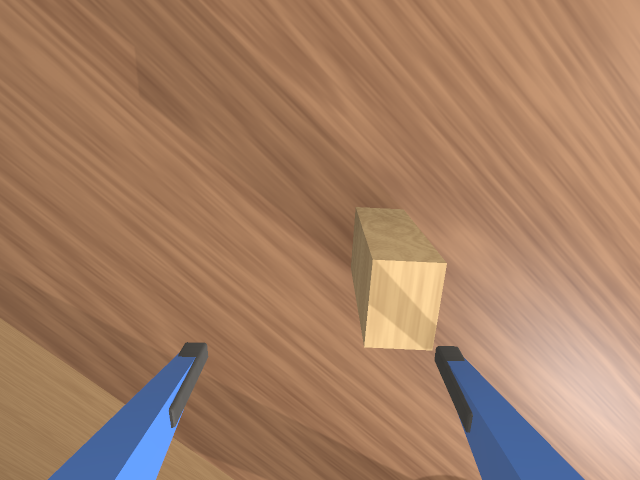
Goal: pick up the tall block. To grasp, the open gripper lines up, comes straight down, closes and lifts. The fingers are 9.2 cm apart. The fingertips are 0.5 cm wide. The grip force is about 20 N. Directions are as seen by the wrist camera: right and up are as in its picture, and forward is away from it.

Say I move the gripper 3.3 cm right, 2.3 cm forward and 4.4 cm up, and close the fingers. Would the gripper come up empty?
No
